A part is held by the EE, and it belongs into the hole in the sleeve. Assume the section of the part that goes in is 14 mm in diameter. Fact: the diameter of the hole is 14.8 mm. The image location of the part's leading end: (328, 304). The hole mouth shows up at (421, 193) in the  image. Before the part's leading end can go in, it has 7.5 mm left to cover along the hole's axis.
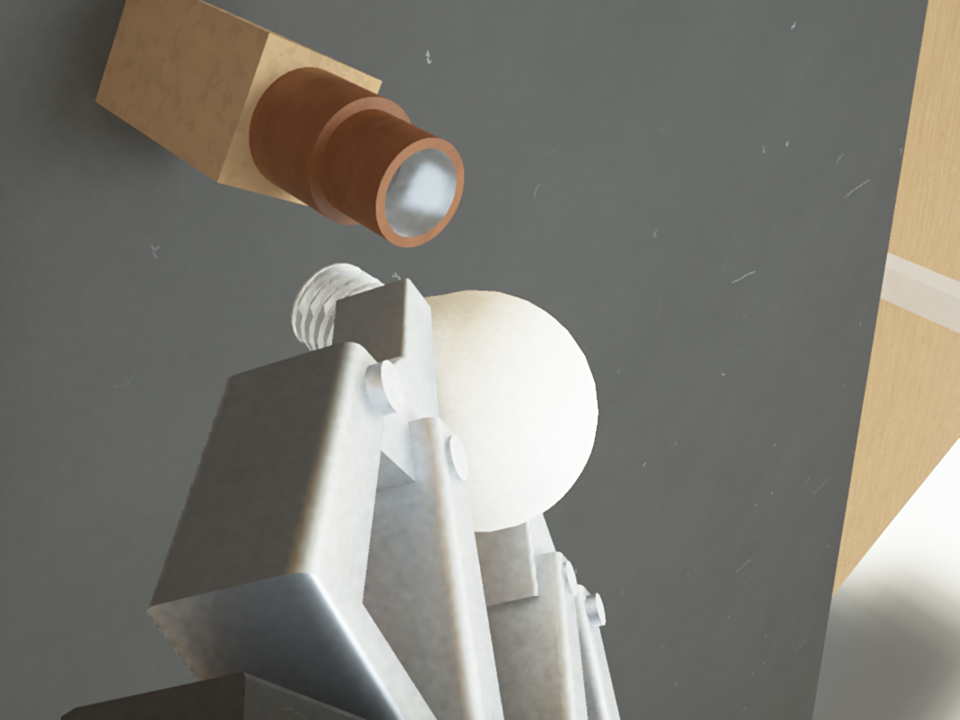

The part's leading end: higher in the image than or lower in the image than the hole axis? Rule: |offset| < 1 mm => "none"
Lower
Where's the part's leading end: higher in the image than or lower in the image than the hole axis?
Lower
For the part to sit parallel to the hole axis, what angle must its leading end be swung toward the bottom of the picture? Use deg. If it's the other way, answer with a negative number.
0.0
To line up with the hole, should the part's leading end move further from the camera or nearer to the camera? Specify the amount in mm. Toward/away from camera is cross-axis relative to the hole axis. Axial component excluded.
Further, 12 mm
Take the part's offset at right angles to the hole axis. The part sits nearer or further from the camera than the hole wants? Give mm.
Nearer, 12 mm.
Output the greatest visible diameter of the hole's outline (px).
94 px
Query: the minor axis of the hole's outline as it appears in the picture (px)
64 px
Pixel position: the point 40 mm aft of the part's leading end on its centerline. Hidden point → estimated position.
(523, 444)
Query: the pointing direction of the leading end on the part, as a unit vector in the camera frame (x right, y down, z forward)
[-0.68, -0.45, 0.58]
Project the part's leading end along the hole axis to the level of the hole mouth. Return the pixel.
(299, 283)
